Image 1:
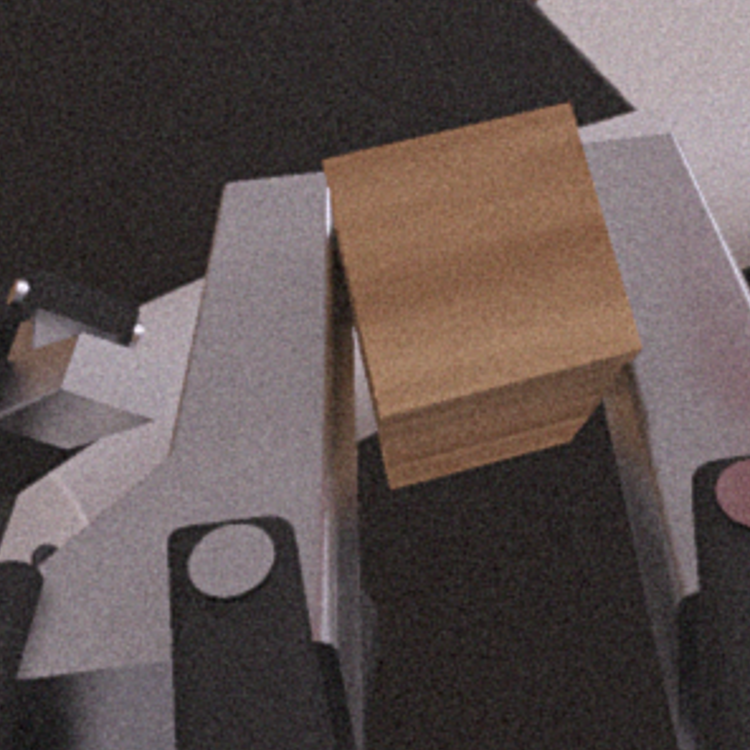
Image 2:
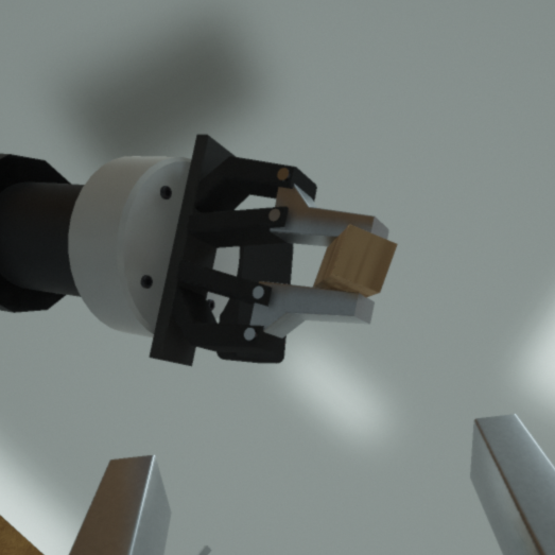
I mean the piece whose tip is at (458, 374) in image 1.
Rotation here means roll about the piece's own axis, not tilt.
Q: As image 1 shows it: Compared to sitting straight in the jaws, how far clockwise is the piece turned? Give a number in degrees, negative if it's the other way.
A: -8
